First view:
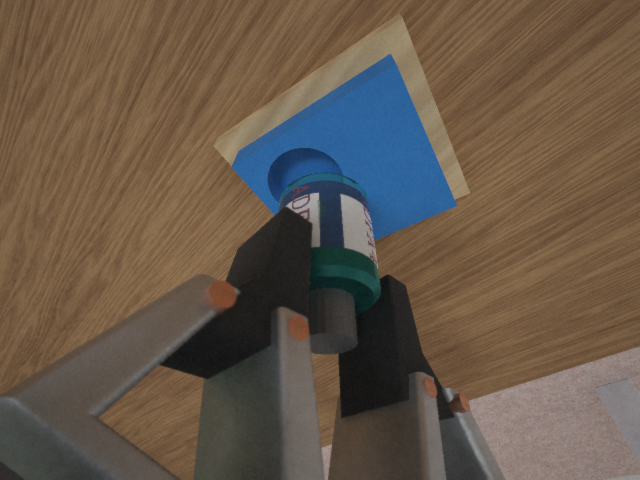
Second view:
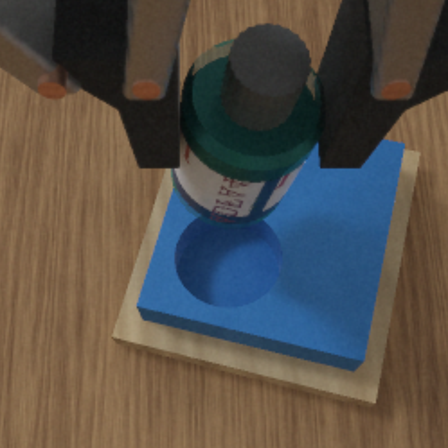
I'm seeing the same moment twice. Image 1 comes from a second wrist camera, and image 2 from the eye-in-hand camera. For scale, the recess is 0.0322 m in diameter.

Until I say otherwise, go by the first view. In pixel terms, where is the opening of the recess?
[305, 183]
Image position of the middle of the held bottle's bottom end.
[323, 202]
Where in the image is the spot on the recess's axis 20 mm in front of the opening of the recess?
[302, 212]
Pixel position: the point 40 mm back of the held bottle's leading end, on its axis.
[326, 309]
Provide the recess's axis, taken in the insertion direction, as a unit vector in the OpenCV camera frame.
[0.03, -0.67, 0.74]
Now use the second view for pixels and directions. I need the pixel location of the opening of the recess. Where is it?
[228, 256]
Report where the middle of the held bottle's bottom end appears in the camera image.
[227, 177]
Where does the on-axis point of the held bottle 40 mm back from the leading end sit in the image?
[259, 90]
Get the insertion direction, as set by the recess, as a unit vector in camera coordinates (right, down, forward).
[0.06, 0.31, 0.95]
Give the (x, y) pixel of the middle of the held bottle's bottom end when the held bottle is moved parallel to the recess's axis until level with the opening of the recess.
[227, 221]
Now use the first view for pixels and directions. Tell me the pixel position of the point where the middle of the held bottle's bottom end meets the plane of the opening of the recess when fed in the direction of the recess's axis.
[324, 165]
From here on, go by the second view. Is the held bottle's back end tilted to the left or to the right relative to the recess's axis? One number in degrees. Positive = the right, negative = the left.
9
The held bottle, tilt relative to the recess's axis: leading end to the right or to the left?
left
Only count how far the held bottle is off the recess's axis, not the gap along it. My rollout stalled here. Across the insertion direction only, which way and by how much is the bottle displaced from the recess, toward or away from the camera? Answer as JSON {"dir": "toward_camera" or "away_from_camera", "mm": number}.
{"dir": "away_from_camera", "mm": 11.7}
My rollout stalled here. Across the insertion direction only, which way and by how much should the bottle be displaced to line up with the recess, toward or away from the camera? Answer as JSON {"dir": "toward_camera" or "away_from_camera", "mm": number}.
{"dir": "toward_camera", "mm": 11.7}
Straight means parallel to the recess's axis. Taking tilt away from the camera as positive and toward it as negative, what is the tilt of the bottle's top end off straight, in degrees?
-6°
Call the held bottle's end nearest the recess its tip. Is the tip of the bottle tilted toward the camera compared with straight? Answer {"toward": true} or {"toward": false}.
{"toward": false}
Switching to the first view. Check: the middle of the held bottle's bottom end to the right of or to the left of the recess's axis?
right
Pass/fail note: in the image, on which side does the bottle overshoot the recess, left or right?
Right
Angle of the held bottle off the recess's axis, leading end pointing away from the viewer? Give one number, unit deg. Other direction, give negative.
-10
